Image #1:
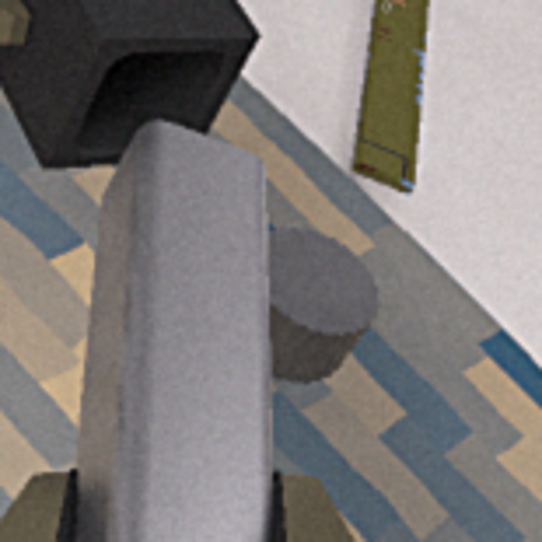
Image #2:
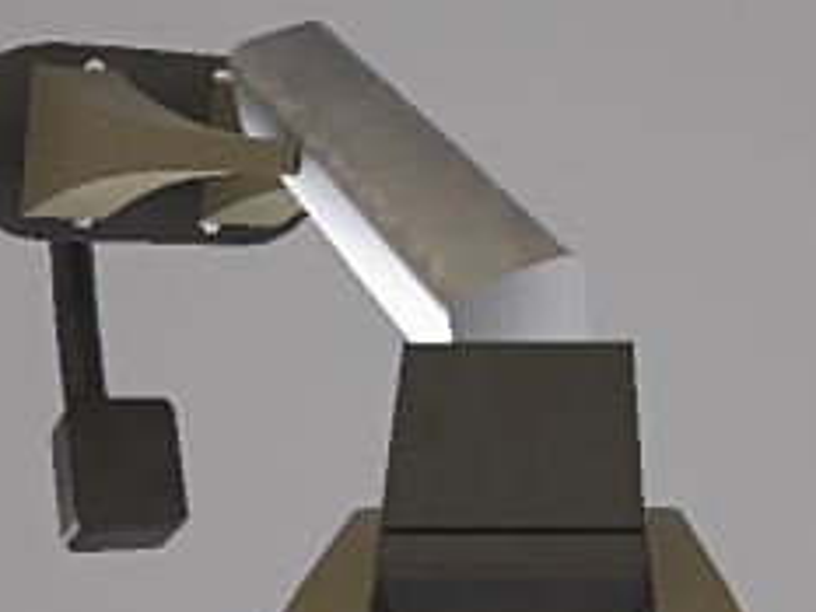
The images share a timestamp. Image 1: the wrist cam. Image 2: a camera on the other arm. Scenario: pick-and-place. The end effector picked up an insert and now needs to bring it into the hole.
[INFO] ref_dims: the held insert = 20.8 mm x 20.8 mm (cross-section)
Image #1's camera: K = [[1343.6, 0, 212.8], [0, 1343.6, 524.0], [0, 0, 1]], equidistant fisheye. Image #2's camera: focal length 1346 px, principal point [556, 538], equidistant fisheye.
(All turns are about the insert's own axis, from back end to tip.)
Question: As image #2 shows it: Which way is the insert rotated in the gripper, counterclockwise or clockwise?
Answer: Counterclockwise
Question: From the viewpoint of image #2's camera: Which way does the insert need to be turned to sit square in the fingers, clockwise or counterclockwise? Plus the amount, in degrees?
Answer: Clockwise, 25 degrees
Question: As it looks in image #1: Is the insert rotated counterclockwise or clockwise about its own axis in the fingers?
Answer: Clockwise
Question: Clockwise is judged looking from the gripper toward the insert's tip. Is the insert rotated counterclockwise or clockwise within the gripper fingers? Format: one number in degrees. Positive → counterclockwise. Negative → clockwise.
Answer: -25
